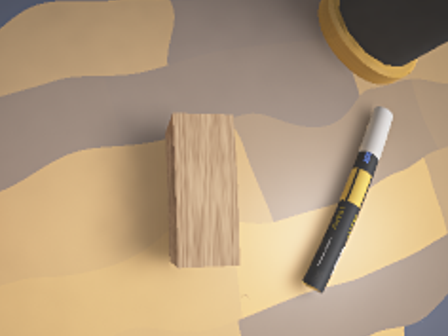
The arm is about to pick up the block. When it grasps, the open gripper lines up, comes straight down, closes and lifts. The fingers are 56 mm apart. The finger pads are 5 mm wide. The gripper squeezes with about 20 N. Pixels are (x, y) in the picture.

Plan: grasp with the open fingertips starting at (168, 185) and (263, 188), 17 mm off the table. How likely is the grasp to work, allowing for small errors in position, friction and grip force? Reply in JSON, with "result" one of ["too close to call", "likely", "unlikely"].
{"result": "too close to call"}
